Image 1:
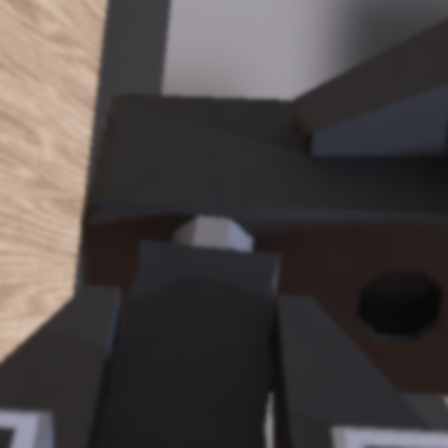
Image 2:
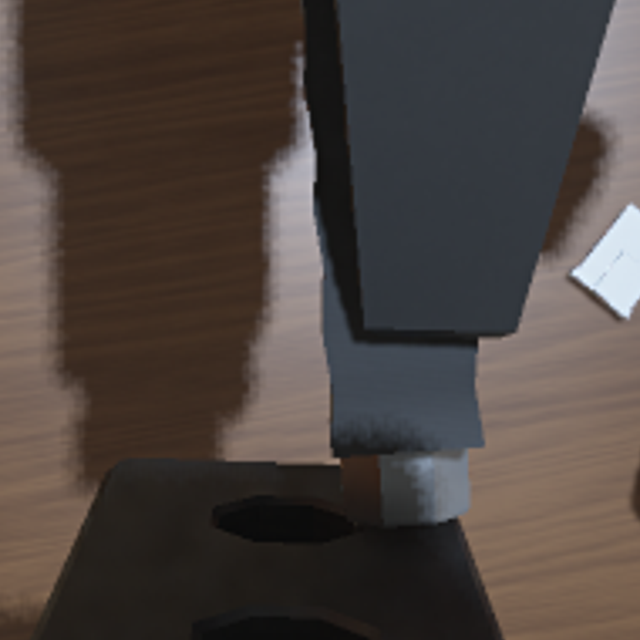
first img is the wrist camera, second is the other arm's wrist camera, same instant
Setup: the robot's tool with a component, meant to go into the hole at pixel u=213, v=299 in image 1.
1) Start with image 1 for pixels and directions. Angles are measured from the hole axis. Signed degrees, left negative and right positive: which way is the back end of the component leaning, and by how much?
-5°
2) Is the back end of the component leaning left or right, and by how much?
Left, 5°
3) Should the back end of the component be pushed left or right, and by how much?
Right, 5°
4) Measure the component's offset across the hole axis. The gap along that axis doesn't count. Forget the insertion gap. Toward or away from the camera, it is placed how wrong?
Too much toward the camera
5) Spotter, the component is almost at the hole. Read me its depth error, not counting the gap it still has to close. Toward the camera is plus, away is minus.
+10 mm
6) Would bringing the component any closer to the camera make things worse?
Yes
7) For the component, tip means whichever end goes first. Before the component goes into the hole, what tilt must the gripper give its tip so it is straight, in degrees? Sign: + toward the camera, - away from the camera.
-7°
